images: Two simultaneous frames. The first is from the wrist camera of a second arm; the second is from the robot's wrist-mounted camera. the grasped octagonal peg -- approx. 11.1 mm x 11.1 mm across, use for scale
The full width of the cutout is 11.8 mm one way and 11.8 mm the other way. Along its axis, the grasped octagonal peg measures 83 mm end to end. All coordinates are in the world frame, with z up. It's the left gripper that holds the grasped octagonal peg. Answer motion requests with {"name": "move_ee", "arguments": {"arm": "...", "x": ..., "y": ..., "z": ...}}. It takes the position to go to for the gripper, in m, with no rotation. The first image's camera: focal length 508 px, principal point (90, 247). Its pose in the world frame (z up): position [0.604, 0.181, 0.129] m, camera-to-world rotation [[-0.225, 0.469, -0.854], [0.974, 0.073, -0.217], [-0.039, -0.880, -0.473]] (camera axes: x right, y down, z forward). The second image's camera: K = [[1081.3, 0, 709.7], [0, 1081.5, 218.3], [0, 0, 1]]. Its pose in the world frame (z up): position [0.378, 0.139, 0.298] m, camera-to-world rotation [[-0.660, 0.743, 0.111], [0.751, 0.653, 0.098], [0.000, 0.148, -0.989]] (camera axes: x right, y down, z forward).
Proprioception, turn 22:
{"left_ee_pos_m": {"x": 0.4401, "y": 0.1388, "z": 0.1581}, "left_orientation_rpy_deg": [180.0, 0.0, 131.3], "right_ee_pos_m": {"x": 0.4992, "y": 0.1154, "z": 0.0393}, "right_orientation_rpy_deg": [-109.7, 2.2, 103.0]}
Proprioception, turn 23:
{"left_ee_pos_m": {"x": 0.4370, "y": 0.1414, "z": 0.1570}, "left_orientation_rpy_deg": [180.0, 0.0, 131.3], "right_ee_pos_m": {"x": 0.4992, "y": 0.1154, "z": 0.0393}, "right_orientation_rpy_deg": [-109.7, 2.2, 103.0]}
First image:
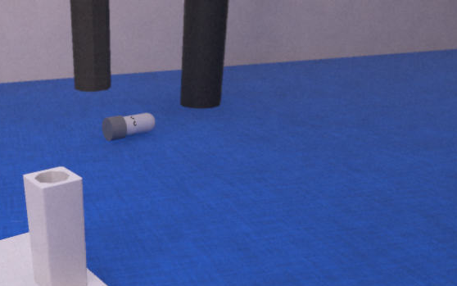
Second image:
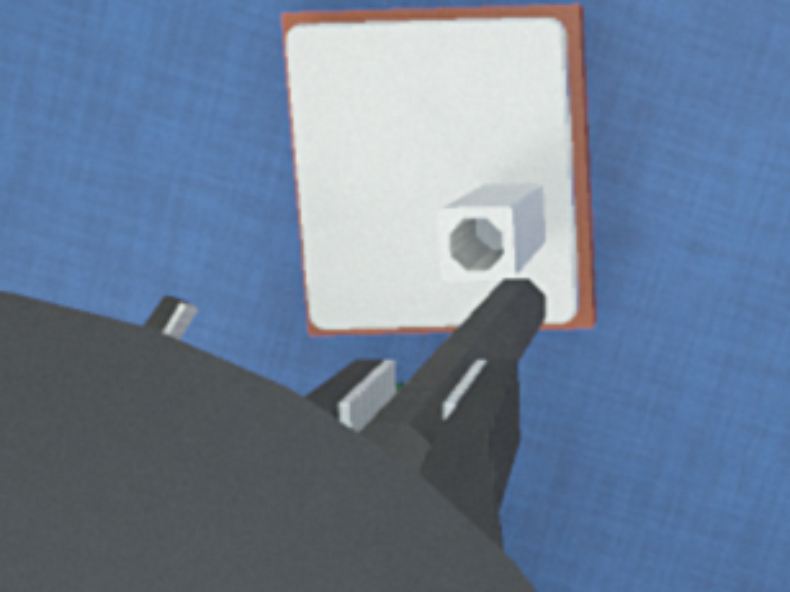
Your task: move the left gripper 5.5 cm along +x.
{"name": "move_ee", "arguments": {"arm": "left", "x": 0.4920, "y": 0.1414, "z": 0.1570}}

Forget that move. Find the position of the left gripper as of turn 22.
{"x": 0.4401, "y": 0.1388, "z": 0.1581}

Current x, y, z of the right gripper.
{"x": 0.4992, "y": 0.1154, "z": 0.0393}
